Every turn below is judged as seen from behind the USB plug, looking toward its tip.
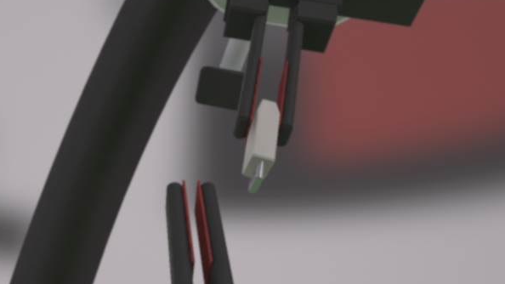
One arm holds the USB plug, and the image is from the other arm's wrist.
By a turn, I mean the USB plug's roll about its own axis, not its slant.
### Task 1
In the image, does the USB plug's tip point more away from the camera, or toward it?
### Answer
toward
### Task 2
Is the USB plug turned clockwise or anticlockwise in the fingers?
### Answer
anticlockwise
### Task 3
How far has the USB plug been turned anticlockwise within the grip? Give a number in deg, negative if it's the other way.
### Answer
+7
